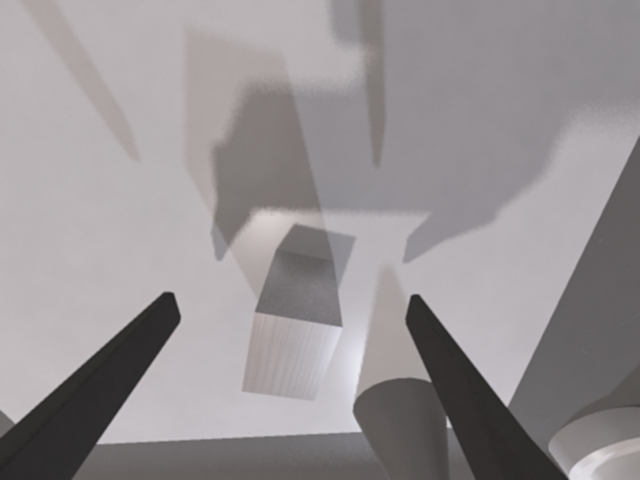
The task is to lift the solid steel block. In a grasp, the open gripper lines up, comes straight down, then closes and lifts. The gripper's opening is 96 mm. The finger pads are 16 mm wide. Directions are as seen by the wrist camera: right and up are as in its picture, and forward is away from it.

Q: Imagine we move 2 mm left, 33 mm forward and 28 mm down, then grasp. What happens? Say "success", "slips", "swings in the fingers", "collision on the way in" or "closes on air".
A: success

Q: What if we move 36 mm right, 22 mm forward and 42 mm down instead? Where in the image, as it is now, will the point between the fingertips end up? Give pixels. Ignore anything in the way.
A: (369, 375)
